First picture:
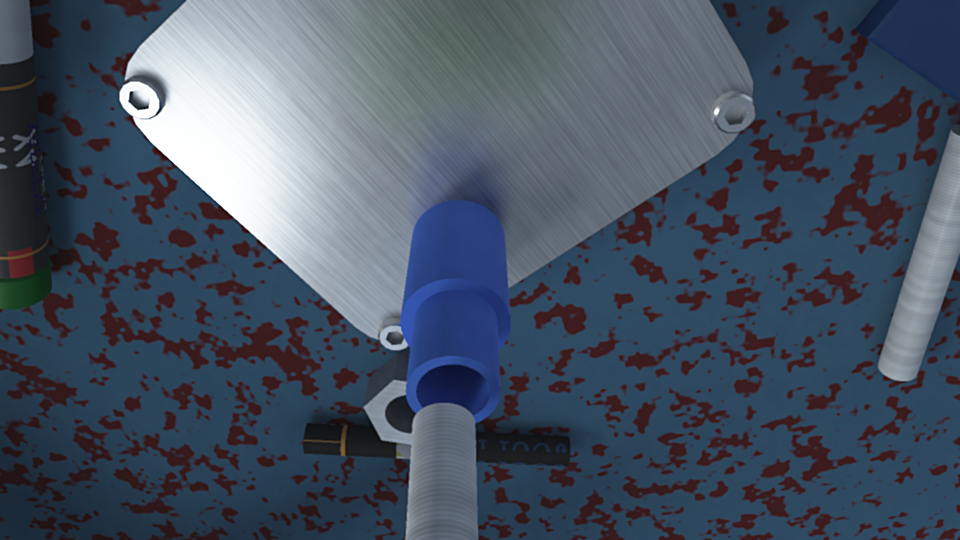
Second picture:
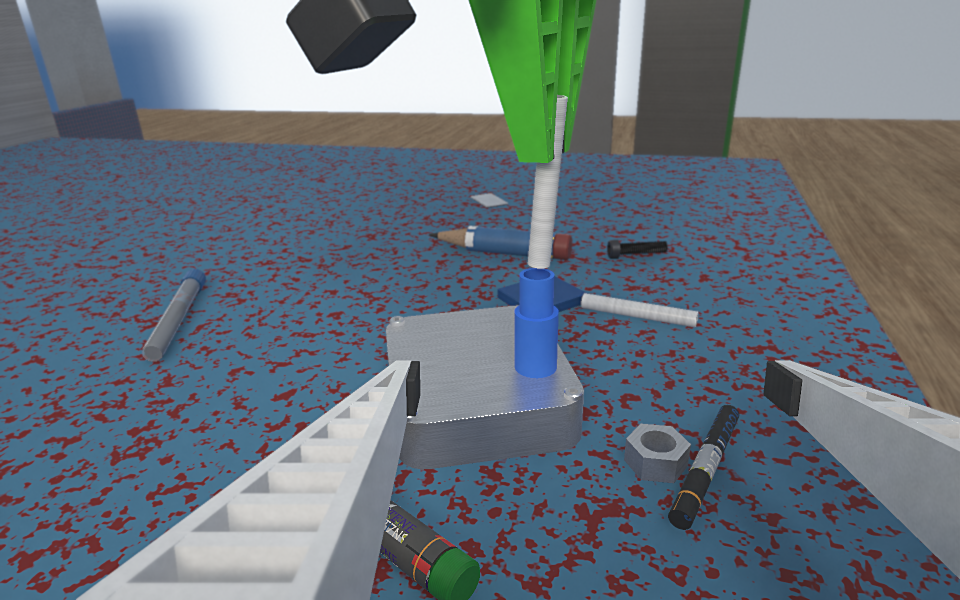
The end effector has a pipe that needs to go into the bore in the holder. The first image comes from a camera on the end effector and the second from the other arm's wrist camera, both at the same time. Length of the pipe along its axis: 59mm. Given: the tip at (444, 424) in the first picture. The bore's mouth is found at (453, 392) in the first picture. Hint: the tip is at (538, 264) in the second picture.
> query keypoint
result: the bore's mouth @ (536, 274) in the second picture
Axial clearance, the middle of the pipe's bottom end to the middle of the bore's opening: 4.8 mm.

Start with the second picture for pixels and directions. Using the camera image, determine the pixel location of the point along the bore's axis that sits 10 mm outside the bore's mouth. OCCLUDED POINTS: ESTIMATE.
(537, 249)
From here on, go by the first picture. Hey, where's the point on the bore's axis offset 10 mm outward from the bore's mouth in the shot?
(451, 447)
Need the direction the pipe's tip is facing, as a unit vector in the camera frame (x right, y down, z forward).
[-0.02, -0.60, 0.80]
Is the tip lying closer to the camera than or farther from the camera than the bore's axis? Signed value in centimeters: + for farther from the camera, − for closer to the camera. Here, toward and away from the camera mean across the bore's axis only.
0.12
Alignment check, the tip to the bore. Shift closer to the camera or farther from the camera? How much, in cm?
0.12 cm closer
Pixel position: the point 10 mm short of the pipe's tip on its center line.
(442, 488)
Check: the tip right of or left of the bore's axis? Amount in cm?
0.10 cm left
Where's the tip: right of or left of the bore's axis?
left
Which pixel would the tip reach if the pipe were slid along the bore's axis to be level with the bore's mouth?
(445, 399)
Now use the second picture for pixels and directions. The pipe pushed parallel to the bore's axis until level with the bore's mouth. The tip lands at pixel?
(538, 276)
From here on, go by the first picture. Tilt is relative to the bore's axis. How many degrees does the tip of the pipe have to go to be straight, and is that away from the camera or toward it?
4°, away from the camera
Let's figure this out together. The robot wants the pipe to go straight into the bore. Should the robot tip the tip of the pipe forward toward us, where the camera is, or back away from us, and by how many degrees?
Back away from us, 4 degrees.
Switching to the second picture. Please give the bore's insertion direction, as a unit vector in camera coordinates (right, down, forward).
[0.03, 0.90, 0.44]
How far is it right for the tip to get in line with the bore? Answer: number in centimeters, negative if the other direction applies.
-0.06
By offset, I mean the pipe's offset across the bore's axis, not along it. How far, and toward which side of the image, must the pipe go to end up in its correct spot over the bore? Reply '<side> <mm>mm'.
left 0.6mm
